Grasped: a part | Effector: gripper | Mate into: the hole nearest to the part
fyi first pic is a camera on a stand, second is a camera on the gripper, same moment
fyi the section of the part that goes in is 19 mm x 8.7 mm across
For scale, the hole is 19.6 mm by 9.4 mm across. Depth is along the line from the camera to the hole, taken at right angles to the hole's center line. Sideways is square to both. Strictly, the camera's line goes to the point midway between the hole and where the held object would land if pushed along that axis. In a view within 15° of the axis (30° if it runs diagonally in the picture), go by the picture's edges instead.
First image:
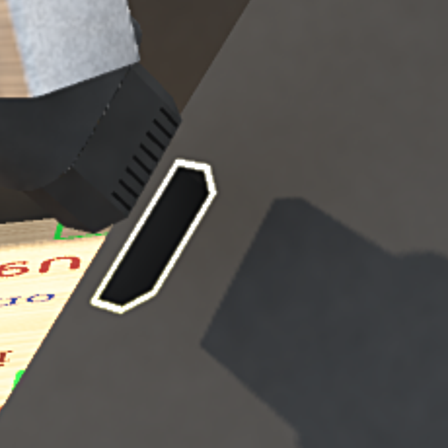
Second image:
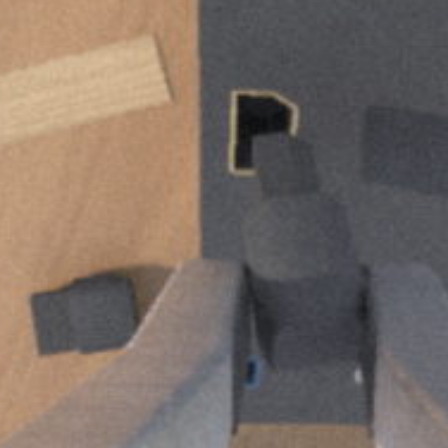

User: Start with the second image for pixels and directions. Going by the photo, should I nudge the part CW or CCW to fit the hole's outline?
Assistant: Nudge it 4° CW.

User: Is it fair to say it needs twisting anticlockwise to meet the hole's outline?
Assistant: No

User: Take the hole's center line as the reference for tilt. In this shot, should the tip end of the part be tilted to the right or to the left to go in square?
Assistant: It should be tilted to the right.

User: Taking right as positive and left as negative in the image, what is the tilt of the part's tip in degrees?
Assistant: -8°

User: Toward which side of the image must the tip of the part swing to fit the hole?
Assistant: Right

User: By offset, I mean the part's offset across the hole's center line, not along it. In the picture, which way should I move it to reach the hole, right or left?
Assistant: left

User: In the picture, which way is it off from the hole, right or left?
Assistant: right

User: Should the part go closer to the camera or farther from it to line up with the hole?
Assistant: Farther

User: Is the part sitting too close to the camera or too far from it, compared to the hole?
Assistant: Too close

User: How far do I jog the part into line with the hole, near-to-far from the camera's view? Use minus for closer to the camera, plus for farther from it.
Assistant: +3.6 mm
